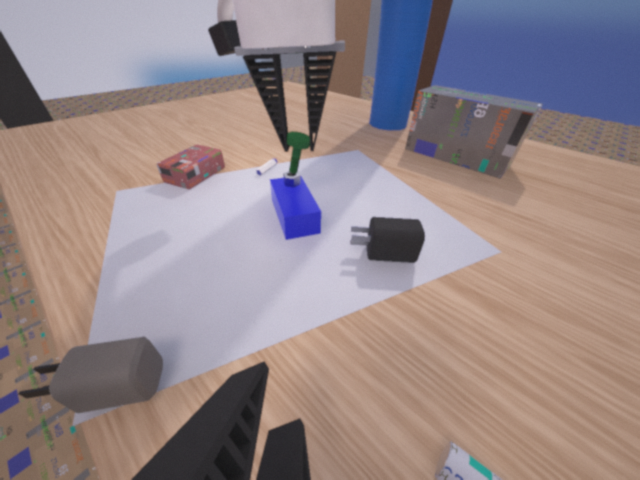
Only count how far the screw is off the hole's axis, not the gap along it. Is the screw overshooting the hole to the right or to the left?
right
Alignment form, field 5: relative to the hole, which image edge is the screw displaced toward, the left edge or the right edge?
Right edge
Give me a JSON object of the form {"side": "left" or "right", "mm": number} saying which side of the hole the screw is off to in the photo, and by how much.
{"side": "right", "mm": 1.9}
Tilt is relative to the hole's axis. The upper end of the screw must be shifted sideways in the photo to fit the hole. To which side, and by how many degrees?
Left, 11°
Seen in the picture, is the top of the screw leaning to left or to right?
right
